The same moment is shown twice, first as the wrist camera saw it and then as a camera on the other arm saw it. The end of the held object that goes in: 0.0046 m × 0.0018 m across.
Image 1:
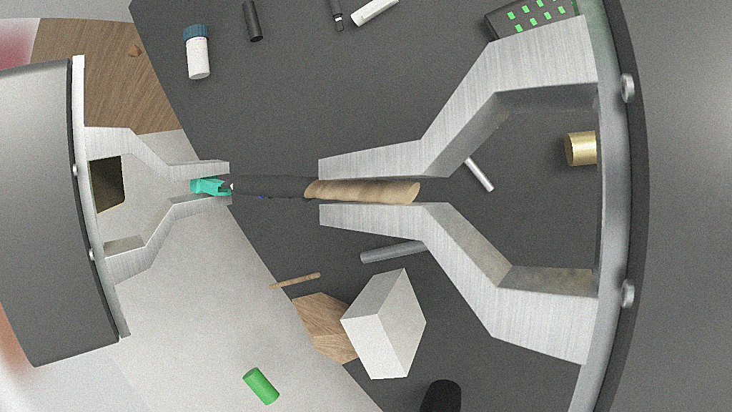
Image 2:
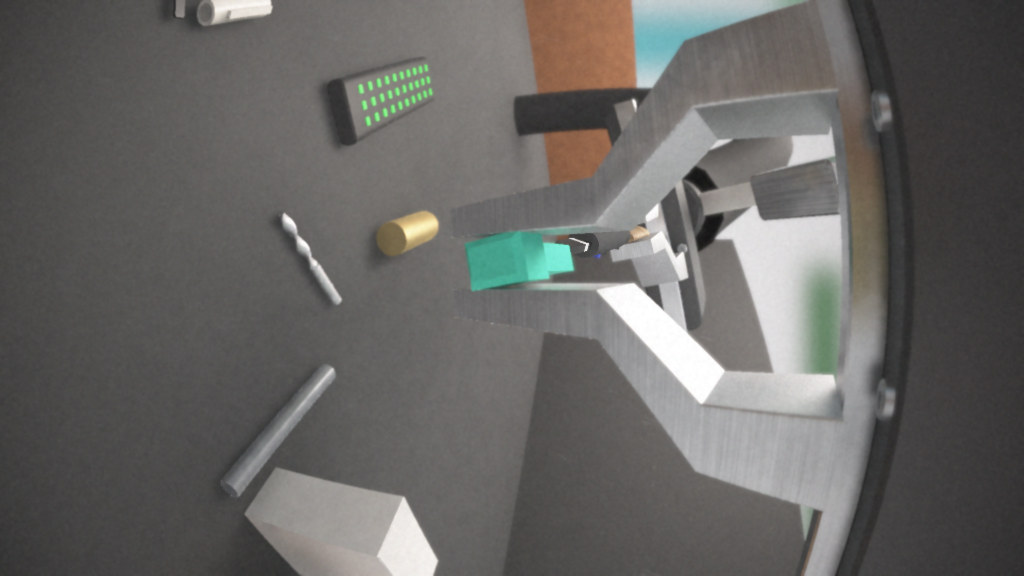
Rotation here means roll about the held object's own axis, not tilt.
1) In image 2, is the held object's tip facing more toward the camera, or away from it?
Toward
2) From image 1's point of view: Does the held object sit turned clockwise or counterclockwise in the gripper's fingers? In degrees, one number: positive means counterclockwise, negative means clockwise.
30
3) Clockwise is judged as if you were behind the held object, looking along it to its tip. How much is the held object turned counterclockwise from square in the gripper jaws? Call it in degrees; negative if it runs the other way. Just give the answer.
30
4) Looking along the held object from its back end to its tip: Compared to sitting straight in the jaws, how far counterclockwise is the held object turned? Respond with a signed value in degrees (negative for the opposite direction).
30
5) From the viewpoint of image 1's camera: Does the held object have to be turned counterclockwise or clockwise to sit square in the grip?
Clockwise
